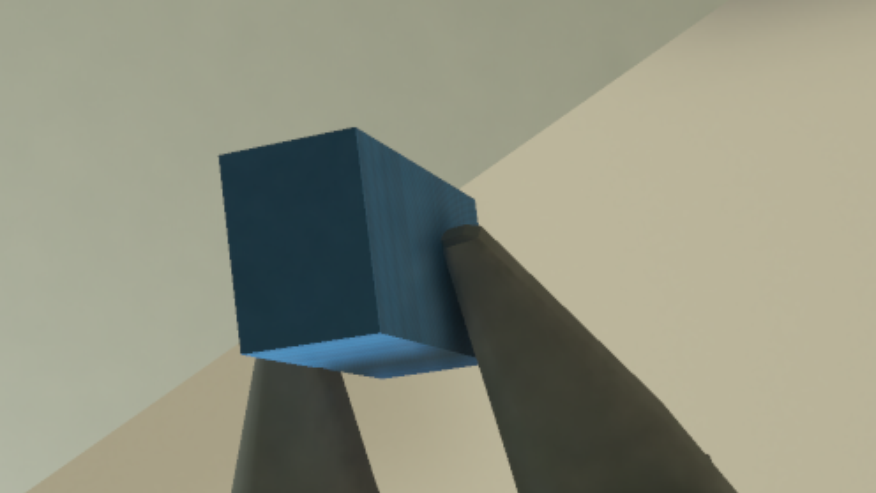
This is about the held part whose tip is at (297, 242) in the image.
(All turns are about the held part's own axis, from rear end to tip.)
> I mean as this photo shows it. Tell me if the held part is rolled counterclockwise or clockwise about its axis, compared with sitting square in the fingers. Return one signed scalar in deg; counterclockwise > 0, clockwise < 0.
-8

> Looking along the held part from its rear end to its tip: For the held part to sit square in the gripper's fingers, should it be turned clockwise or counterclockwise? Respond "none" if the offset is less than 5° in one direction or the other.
clockwise

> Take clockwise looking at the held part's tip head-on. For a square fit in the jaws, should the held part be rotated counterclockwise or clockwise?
counterclockwise

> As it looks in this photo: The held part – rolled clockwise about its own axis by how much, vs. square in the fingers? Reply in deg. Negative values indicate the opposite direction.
+8
